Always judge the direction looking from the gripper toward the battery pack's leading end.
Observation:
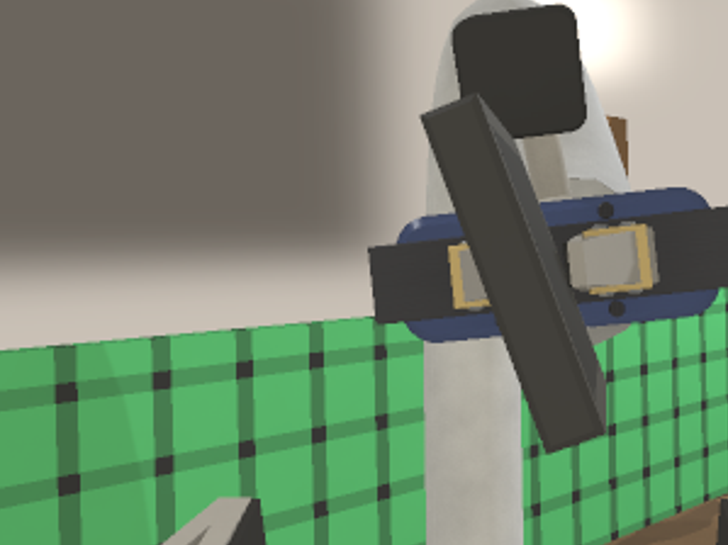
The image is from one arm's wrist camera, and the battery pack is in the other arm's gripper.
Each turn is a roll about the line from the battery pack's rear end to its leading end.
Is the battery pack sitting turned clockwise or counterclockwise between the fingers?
Clockwise
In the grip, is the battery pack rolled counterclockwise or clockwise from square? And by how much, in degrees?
14° clockwise
